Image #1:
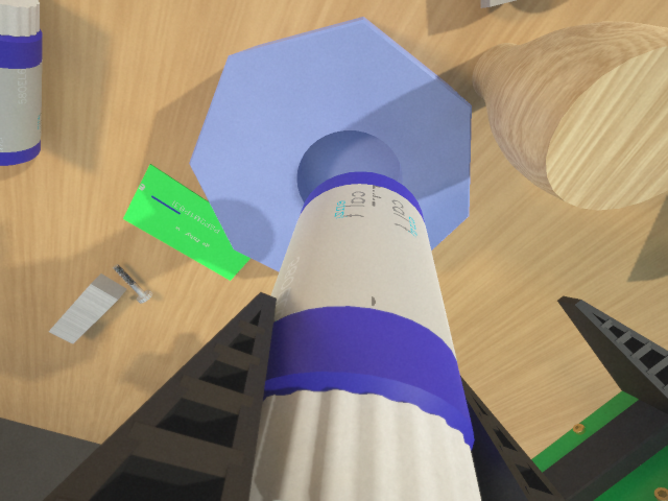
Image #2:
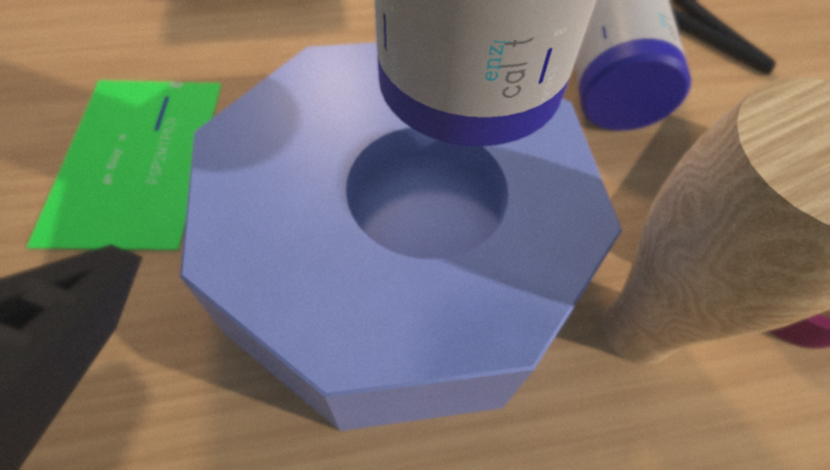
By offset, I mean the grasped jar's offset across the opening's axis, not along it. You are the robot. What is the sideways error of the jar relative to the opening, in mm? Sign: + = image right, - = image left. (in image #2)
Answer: +7.3 mm
